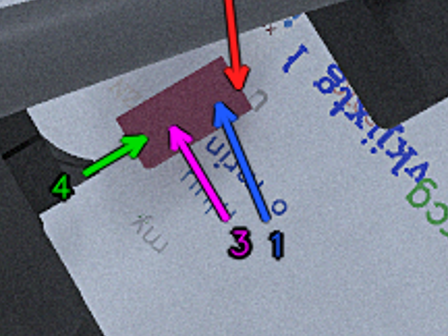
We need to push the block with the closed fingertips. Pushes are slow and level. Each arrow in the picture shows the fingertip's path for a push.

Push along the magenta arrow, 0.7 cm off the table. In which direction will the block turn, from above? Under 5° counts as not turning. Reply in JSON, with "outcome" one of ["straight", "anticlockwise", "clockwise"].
{"outcome": "clockwise"}
